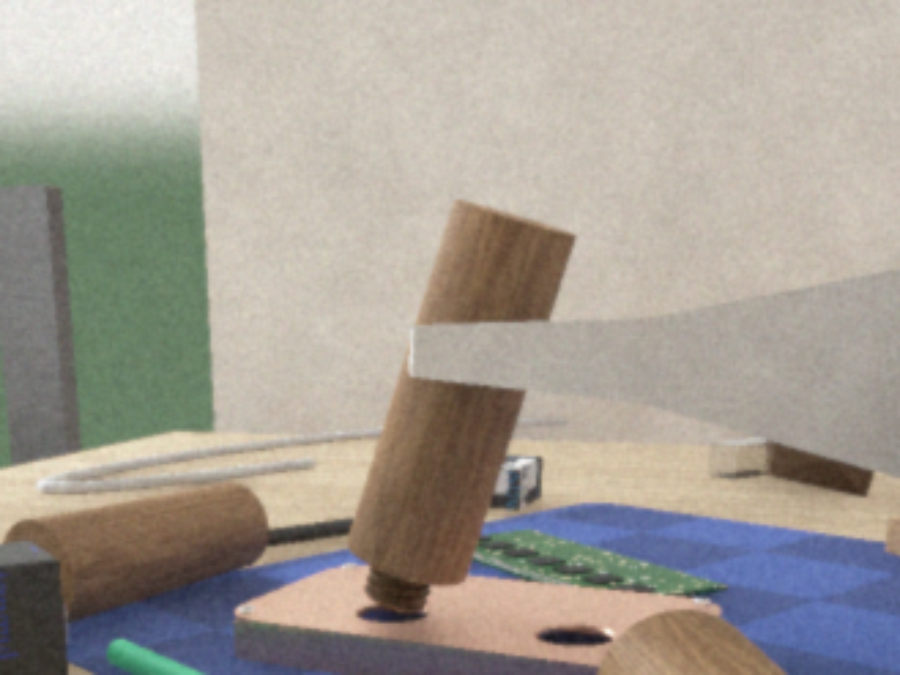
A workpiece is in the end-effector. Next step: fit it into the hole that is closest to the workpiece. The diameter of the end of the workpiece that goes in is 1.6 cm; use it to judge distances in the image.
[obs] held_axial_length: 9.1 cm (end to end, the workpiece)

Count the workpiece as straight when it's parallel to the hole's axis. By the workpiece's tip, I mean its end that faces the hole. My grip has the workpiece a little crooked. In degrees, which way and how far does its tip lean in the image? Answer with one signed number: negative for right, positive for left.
17°
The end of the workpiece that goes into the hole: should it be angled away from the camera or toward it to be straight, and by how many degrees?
Toward the camera, 7°
